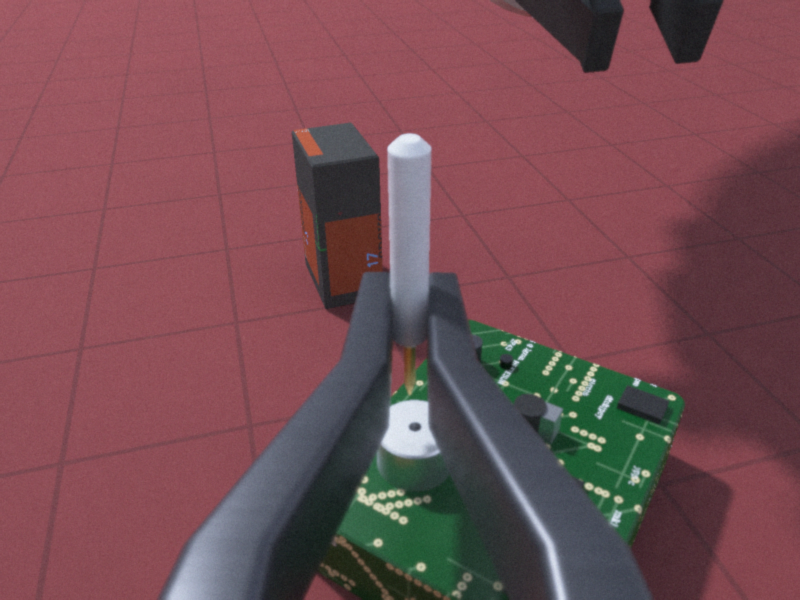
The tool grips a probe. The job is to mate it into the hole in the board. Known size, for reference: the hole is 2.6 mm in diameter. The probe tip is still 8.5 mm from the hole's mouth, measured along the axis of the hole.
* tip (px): (409, 394)
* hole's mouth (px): (415, 426)
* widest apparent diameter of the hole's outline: 14 px
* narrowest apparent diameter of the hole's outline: 10 px
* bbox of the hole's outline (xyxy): [408, 421, 421, 431]
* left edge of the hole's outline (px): (408, 426)
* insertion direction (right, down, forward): [0.01, 0.81, 0.58]
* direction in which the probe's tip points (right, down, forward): [0.01, 0.81, 0.58]
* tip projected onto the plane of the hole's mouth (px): (409, 426)
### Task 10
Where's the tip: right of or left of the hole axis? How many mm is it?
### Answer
left, 1.0 mm
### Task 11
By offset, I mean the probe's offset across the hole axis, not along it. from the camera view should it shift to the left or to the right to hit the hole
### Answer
to the right
